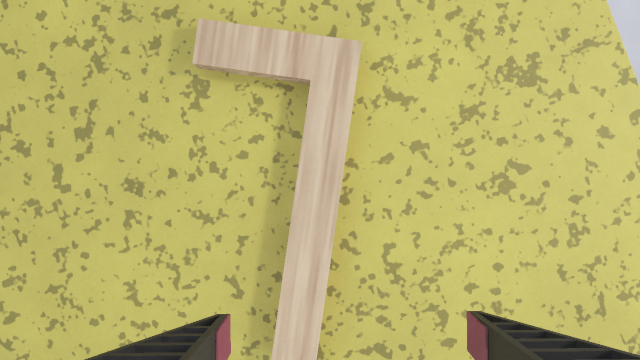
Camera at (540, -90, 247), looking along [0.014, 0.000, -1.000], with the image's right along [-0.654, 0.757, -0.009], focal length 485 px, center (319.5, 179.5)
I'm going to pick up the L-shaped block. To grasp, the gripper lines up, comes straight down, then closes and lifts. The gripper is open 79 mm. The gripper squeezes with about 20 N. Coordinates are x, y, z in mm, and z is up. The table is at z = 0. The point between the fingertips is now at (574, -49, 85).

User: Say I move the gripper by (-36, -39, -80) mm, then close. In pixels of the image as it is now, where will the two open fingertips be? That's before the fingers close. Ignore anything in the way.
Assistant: (250, 175) and (408, 172)

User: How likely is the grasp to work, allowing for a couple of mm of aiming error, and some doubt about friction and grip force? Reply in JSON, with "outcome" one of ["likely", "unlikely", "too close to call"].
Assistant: {"outcome": "likely"}

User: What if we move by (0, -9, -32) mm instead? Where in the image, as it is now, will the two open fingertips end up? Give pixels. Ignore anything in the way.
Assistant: (228, 292) and (425, 289)

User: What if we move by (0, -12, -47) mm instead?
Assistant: (230, 278) and (412, 276)

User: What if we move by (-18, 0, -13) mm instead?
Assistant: (269, 285) and (488, 282)

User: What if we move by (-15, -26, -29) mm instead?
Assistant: (220, 238) and (420, 236)
